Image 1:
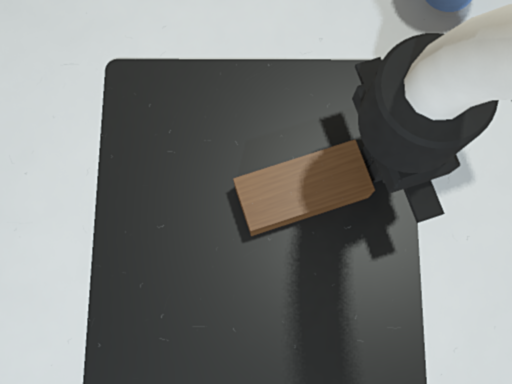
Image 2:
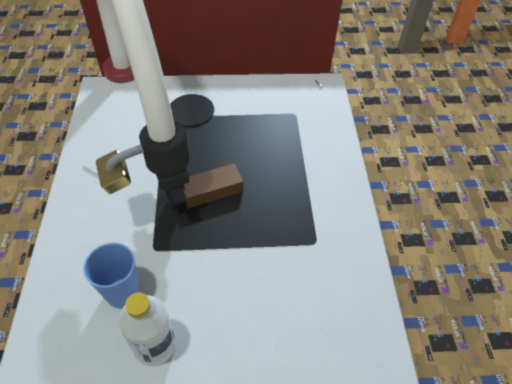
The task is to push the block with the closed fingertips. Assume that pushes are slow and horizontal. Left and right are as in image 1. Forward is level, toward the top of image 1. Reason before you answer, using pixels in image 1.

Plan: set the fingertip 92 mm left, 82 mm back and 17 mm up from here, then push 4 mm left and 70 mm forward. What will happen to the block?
Center of mass: (302, 188)
Path: (274, 253) to (269, 172)
Looking along the push, its line passes 28 mm left of the center of mass.
Pushing on the left turns it clockwise.
Answer: It slides, and turns clockwise by about 50° (seen from above).
